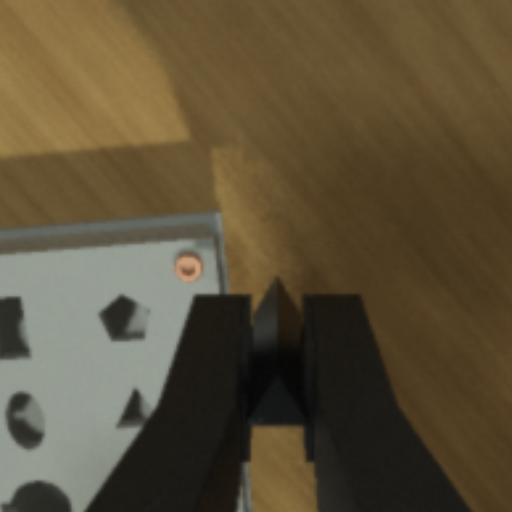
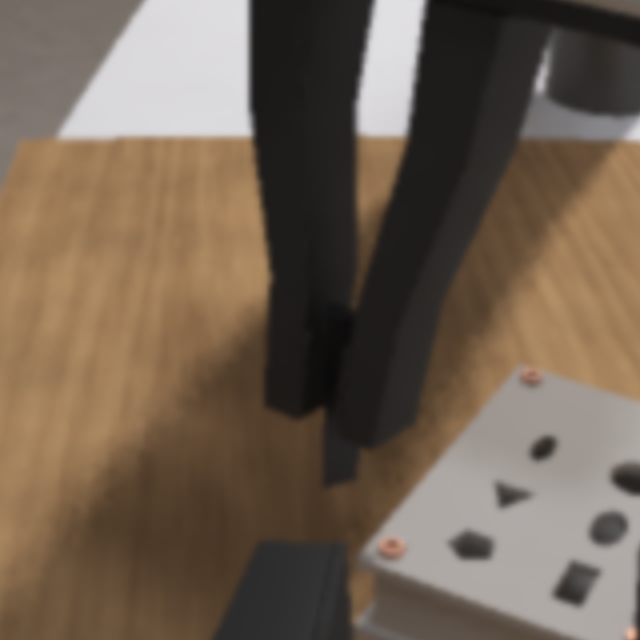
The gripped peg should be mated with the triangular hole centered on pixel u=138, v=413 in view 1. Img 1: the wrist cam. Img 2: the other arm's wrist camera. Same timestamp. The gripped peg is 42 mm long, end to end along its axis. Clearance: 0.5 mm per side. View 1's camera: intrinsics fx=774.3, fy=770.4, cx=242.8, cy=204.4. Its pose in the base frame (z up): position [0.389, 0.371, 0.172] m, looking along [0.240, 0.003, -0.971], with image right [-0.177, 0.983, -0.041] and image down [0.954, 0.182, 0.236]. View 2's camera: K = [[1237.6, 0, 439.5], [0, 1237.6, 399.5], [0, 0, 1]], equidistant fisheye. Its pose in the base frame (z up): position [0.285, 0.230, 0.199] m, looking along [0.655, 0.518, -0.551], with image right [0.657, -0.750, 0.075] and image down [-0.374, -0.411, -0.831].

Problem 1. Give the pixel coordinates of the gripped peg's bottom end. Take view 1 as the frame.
[277, 300]
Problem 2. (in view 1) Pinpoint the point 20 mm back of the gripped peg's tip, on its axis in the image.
[277, 343]
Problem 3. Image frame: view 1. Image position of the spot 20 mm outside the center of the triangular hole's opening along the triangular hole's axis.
[120, 466]
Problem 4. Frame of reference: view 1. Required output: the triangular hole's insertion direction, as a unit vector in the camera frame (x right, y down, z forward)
[0.04, -0.24, 0.97]
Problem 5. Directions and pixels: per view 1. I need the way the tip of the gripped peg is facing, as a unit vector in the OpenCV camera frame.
[0.04, -0.24, 0.97]
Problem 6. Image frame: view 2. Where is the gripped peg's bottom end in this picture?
[334, 478]
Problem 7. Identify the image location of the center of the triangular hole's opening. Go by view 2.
[510, 494]
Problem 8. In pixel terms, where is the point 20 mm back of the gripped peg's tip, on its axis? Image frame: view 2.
[337, 402]
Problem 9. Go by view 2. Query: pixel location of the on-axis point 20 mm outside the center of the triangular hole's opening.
[519, 424]
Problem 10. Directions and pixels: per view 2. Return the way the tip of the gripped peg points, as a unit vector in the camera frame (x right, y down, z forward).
[-0.08, 0.83, 0.55]
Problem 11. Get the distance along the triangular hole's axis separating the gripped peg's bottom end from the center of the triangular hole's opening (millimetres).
10 mm
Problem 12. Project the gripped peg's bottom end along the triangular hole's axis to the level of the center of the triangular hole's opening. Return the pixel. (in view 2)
[333, 512]
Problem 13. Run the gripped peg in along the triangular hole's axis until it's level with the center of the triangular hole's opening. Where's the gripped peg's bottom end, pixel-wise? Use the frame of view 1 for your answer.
[276, 283]
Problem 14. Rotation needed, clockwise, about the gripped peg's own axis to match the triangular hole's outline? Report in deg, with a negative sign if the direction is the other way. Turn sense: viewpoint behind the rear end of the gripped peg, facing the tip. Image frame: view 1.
-5
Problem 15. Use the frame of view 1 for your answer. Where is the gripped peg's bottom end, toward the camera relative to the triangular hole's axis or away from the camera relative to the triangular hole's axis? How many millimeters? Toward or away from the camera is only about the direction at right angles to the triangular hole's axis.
toward, 35 mm
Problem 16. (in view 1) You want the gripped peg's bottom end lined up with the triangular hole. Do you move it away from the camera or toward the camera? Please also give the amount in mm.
away, 35 mm
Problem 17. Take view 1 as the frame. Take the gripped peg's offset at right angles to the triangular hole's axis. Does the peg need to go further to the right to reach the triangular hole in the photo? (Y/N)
N
